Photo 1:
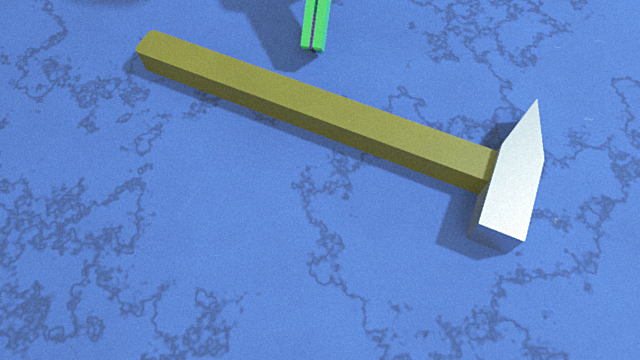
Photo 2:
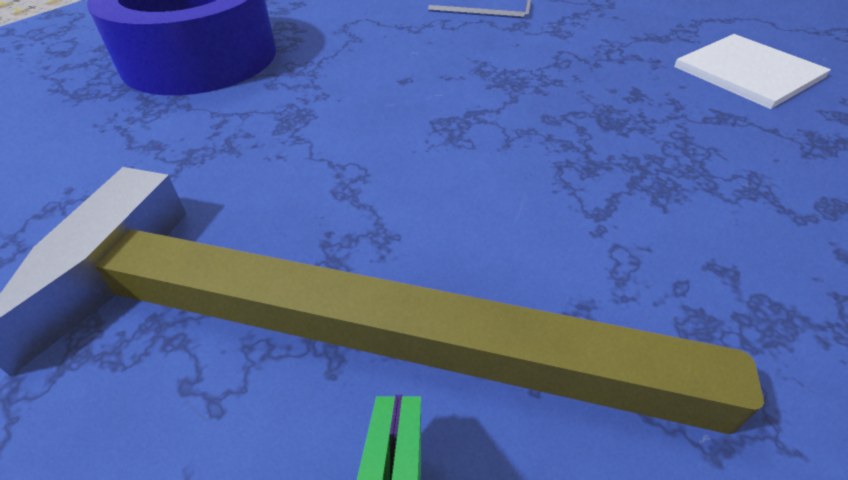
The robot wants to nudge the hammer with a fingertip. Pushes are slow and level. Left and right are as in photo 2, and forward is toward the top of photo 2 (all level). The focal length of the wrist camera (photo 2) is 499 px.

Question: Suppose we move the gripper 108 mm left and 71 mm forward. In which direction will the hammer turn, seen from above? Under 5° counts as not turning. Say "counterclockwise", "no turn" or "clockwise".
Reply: counterclockwise

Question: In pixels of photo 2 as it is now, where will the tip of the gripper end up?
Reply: (151, 265)

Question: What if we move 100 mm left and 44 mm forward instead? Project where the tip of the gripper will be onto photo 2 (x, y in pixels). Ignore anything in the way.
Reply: (144, 317)

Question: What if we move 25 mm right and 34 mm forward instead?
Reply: (469, 338)

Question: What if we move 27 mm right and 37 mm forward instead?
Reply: (473, 331)

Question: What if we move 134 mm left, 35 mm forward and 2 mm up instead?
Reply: (39, 335)

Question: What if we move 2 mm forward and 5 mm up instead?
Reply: (398, 415)
